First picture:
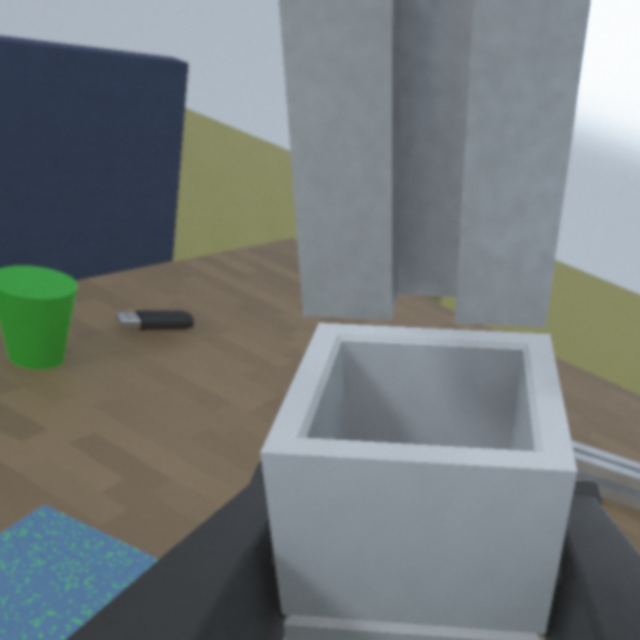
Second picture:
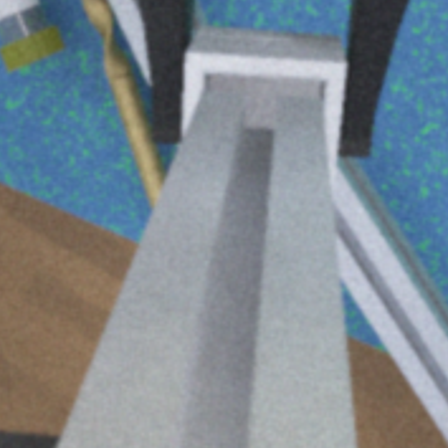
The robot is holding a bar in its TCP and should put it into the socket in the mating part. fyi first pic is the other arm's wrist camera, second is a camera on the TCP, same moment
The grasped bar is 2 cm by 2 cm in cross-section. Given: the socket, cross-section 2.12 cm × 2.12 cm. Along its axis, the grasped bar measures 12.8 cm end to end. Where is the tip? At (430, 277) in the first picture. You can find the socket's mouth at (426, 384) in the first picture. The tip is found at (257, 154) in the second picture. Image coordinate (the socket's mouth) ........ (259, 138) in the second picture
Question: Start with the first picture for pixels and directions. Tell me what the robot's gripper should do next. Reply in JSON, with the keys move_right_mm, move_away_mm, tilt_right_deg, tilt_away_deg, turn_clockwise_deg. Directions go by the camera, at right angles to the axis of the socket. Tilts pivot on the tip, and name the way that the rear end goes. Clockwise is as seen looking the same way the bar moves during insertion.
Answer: {"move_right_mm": 0.0, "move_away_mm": 0.0, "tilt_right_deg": 0, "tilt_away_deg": 0, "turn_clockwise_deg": 0}
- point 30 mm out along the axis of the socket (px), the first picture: (438, 47)
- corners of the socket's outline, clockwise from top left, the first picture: (341, 336), (523, 345), (536, 447), (304, 434)
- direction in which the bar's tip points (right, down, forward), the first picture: [-0.01, 0.81, 0.59]
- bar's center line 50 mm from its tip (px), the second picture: (244, 248)
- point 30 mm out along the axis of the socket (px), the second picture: (253, 183)
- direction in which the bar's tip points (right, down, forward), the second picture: [0.08, -0.44, 0.89]
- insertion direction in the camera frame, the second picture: [0.08, -0.44, 0.89]
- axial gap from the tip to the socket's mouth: 11.4 mm
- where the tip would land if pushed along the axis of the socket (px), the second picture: (259, 138)
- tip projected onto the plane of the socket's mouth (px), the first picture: (426, 384)
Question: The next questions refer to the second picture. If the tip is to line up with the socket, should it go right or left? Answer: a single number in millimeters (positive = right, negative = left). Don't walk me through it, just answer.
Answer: 0.0
